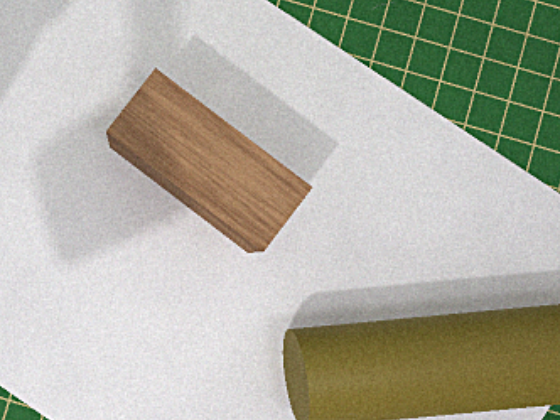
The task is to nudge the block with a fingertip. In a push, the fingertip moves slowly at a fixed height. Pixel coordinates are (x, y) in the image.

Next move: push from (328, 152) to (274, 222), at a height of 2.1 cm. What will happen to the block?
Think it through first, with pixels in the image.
In the image, it goes mostly down.
The center of mass is at (204, 165).
The push's line passes right of the center of mass.
Pushing down, right of the center of mass, turns it clockwise.
Answer: It slides, and turns clockwise by about 25° (seen from above).
